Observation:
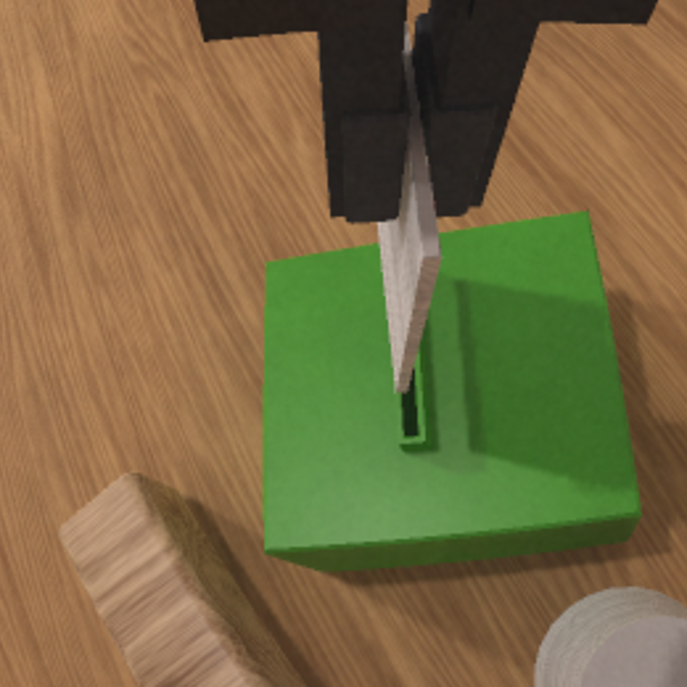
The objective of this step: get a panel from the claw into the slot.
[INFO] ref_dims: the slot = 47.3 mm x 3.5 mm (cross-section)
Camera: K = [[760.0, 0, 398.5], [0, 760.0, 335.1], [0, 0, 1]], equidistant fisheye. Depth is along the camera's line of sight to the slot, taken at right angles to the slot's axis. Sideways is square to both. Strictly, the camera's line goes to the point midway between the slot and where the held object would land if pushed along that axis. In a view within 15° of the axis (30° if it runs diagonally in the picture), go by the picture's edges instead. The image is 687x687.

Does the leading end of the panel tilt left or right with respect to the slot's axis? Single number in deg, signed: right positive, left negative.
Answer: -11
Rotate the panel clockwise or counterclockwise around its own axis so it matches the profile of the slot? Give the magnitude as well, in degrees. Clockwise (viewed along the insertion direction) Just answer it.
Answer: 2 degrees clockwise
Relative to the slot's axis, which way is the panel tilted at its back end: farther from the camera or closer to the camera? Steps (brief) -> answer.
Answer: Leading end at (389, 284)
50 mm back along its center line: (402, 159)
If it were straight, that would be at (314, 137)
The difference has a component of 51.5 px closer to the camera
At about 5.07 px/mm, that's 51.5 / 5.07 = 10.2 mm
Its back end leans asin(10.2 / 50) = 12° that way, so its leading end points farther from the camera
So: closer
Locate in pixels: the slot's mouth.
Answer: (405, 343)
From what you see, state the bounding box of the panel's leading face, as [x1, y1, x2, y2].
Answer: [373, 186, 407, 393]
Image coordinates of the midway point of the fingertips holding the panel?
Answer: (401, 172)
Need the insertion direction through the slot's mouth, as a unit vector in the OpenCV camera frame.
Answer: [0.22, 0.39, 0.90]
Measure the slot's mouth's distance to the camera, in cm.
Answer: 18.6 cm
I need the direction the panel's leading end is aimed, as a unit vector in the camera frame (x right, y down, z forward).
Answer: [-0.05, 0.30, 0.95]
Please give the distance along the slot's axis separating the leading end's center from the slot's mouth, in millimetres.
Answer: 31.5
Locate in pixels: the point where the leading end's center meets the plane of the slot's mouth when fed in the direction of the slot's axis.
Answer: (418, 342)
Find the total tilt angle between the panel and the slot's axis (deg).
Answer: 16
